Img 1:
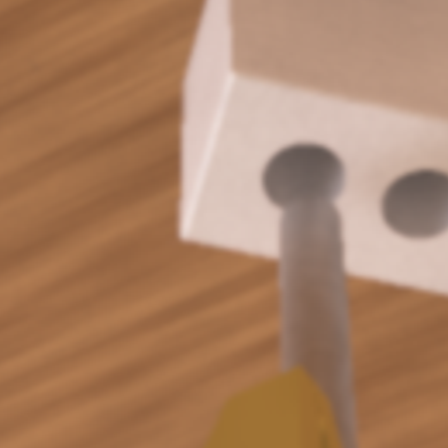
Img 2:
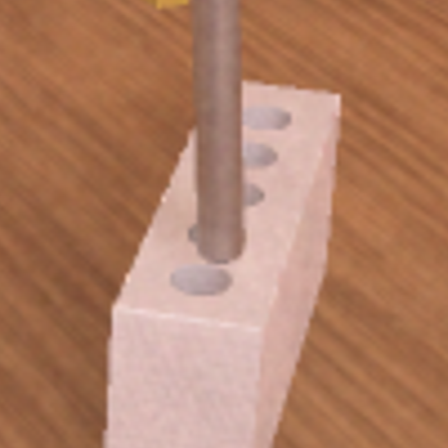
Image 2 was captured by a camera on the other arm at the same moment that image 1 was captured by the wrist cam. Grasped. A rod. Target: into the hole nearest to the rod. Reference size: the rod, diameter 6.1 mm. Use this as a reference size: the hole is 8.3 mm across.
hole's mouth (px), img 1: (304, 179)
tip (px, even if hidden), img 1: (310, 220)
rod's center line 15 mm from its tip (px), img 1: (313, 304)
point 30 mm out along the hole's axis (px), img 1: (318, 376)
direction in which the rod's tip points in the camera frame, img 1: [0.04, -0.63, 0.78]
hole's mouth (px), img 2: (200, 279)
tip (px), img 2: (220, 254)
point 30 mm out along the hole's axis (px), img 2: (214, 72)
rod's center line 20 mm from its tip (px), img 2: (218, 119)
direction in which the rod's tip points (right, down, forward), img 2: [0.07, 0.89, 0.45]
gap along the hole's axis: 3 mm
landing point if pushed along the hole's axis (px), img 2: (219, 277)
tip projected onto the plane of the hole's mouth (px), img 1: (309, 200)
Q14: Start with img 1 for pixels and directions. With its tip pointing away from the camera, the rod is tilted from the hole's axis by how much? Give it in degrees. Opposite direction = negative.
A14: 5
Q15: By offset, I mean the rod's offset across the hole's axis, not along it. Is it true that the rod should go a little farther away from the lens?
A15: No
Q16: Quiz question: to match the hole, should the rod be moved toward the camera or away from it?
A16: Toward it
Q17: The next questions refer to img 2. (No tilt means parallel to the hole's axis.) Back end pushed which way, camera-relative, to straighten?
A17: Away from the camera.
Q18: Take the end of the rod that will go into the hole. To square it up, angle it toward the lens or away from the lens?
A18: Toward the lens
